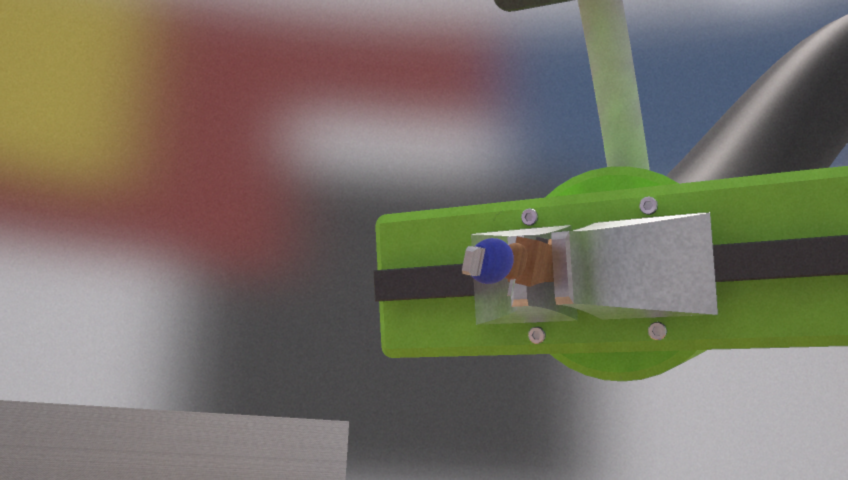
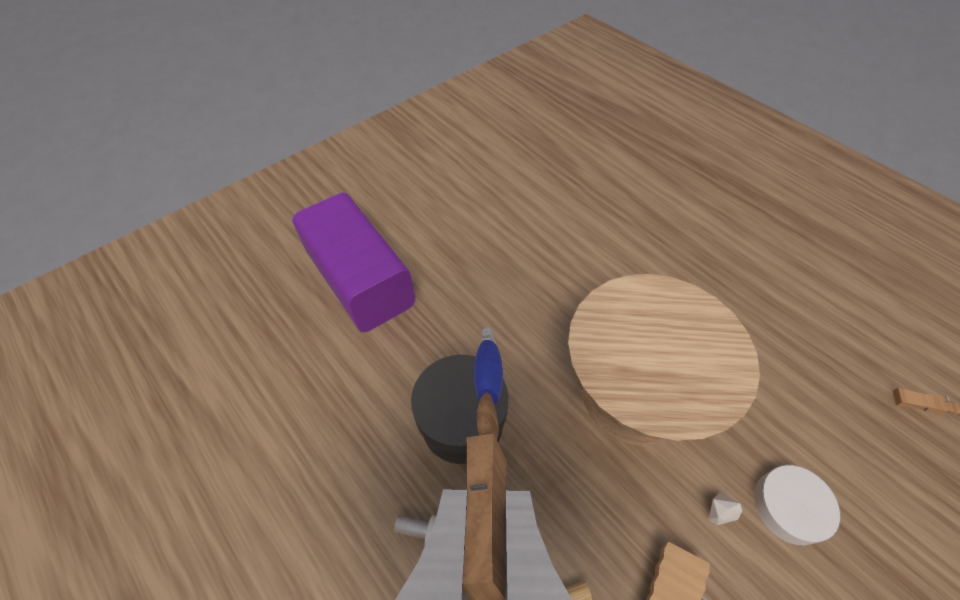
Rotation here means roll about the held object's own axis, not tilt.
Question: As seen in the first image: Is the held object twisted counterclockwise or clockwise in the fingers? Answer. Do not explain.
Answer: clockwise
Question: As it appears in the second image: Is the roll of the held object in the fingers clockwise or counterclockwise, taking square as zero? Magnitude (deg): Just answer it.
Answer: 16° counterclockwise
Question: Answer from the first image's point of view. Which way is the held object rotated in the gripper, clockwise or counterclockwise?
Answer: clockwise
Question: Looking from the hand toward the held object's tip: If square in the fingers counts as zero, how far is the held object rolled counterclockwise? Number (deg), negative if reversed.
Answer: 16
